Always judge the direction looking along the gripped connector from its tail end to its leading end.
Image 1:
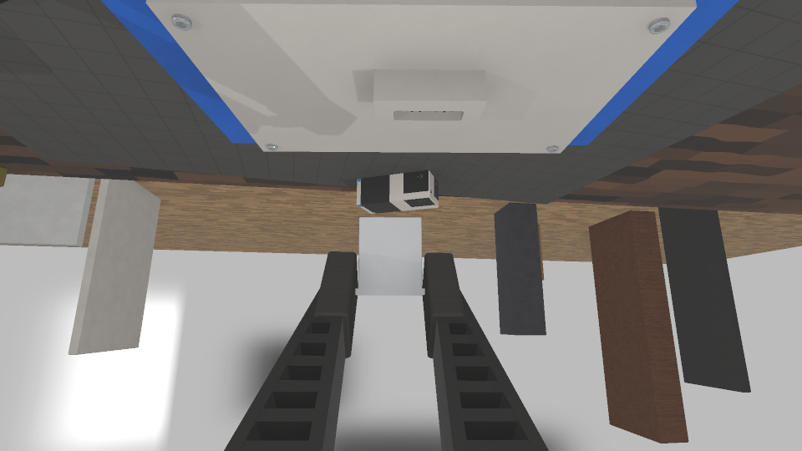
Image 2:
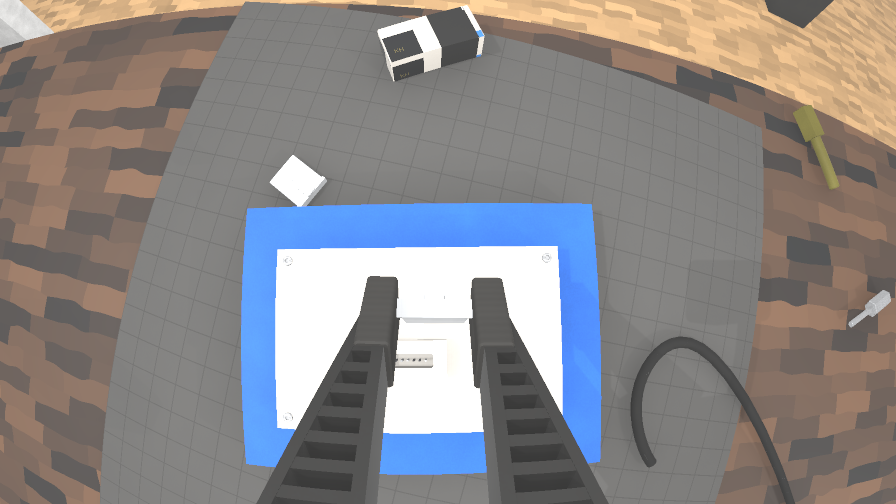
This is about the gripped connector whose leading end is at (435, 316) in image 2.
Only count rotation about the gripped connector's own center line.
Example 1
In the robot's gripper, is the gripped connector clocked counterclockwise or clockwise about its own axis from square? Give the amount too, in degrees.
0°
